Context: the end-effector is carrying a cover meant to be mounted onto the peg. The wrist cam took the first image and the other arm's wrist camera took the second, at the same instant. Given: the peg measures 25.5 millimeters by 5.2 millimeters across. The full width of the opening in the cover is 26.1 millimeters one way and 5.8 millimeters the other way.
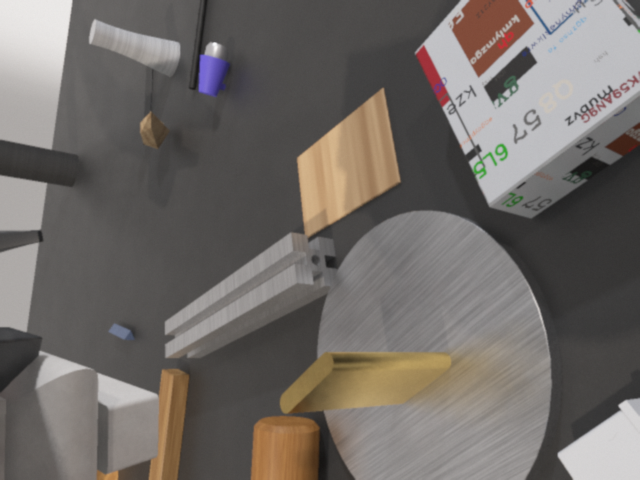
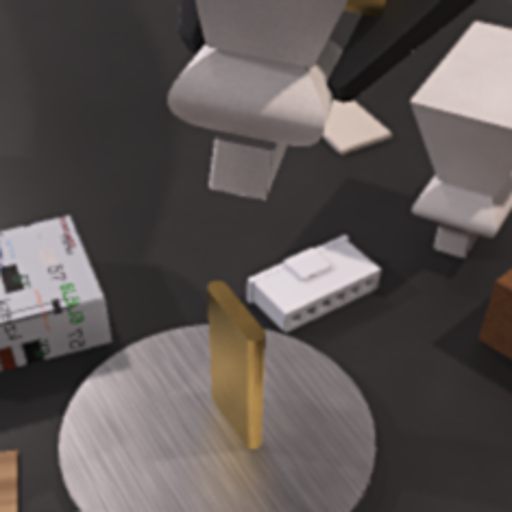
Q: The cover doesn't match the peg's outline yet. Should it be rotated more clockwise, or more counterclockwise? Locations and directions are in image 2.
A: It should be rotated more counterclockwise.
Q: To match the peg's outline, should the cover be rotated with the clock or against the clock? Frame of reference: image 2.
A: against
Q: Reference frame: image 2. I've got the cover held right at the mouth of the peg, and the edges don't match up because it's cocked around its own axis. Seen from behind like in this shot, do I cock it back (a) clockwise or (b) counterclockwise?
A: b
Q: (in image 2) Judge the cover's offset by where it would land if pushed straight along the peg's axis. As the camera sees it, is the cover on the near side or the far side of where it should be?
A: the near side
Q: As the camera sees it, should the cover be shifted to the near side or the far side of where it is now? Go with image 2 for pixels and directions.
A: the far side
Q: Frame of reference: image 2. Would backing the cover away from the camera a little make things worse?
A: No
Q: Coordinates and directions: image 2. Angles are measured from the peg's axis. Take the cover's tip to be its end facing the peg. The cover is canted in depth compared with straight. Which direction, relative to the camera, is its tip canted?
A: Toward the camera
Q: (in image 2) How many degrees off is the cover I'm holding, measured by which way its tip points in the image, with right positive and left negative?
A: -8.8°
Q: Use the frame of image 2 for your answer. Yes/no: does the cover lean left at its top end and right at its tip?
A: no
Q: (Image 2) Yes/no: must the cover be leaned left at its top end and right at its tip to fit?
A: yes
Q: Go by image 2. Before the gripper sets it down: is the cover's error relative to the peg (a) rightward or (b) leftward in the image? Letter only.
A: a
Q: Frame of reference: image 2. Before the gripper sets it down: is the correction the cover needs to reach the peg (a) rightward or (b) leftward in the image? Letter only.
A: b
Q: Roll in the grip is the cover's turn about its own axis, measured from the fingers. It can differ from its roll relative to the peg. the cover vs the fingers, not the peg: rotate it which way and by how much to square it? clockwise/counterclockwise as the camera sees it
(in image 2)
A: clockwise, 23.6°
